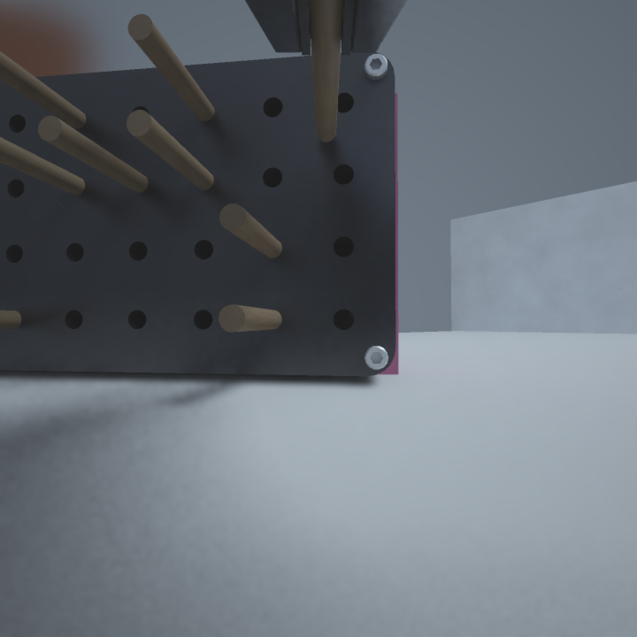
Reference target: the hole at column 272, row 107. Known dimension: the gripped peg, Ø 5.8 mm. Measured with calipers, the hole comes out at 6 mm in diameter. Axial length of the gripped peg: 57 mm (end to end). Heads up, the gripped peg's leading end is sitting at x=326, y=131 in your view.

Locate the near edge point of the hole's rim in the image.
x=275, y=116
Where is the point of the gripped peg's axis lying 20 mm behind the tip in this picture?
x=326, y=89
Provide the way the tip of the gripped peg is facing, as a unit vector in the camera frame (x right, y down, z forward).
[0.00, 0.00, 1.00]
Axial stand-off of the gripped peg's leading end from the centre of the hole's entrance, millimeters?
4 mm
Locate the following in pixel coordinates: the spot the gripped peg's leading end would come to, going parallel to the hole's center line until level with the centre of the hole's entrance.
x=327, y=138
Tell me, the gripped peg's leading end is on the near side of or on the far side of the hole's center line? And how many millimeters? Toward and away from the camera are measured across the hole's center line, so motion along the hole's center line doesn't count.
Near side, 15 mm
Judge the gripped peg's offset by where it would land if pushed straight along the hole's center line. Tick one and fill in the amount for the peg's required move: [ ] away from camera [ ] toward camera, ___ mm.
Away from camera, 15 mm
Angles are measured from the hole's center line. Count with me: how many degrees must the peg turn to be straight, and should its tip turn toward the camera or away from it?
3.3 degrees, toward the camera.
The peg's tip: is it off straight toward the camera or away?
Away, by 3.3°.
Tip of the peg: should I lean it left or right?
Right.
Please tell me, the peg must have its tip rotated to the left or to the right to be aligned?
To the right.
